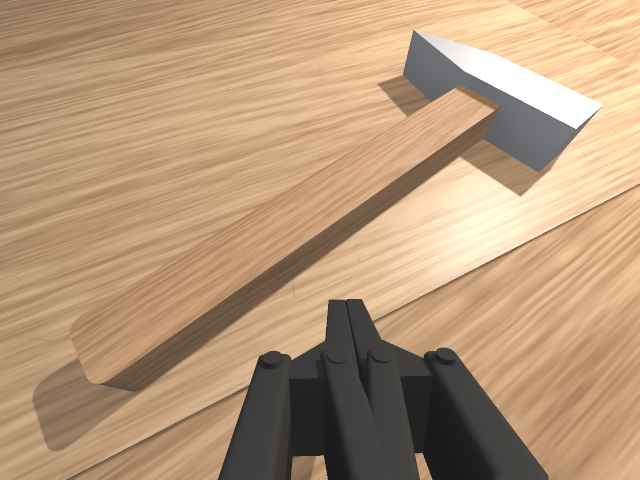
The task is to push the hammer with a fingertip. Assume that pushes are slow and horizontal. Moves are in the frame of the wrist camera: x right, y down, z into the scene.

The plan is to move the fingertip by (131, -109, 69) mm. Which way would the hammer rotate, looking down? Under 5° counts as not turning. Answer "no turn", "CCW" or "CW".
CCW

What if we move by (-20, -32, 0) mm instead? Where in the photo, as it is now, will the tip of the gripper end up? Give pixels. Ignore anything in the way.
(287, 237)

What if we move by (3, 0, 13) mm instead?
(350, 319)

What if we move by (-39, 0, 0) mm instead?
(234, 329)

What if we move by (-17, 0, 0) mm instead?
(297, 329)

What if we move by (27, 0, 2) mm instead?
(419, 327)

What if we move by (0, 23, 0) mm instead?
(344, 394)
